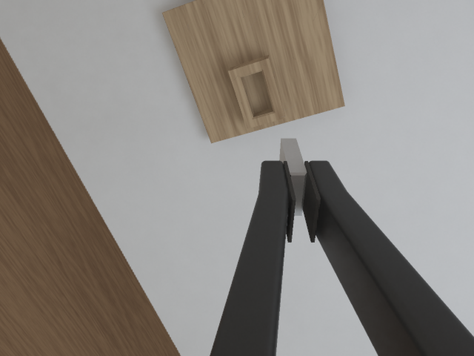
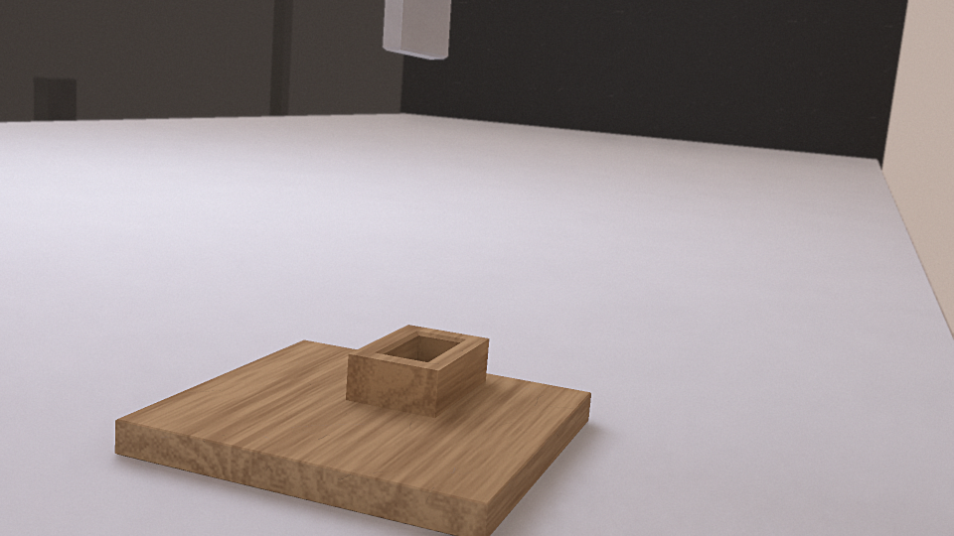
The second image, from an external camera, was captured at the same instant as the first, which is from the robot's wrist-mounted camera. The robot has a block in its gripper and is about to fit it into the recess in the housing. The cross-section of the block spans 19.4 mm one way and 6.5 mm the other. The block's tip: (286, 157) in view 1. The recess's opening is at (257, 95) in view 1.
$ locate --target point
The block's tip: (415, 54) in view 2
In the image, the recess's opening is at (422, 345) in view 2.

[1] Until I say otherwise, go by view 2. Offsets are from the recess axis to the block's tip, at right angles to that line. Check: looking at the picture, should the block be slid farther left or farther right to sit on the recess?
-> Farther right
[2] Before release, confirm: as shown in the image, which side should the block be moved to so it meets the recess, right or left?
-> Right
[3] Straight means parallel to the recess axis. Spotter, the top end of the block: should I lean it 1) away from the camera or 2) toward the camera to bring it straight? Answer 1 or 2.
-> 2
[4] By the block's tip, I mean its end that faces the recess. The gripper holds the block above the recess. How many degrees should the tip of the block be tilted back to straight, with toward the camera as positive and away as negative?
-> -6°
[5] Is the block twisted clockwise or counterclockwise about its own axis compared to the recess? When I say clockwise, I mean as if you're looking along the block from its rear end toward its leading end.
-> clockwise
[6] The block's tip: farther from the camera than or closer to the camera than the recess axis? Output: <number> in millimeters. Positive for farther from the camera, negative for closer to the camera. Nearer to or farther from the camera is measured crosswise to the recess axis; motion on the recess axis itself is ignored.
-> +15.6
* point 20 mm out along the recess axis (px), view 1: (256, 104)
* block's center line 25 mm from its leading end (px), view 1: (294, 188)
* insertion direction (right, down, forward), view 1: [0.08, -0.46, 0.89]
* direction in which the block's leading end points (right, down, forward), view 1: [0.00, -0.52, 0.85]
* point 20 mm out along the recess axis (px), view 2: (427, 273)
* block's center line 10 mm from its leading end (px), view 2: (417, 17)
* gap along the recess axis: 77.3 mm
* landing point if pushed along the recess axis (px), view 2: (397, 329)
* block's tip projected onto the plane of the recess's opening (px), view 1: (282, 106)
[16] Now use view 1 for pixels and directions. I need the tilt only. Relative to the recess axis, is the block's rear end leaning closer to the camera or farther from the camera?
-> farther
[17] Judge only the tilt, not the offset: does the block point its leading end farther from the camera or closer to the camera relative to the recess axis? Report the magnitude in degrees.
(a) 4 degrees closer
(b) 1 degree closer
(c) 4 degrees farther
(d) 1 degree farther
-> a
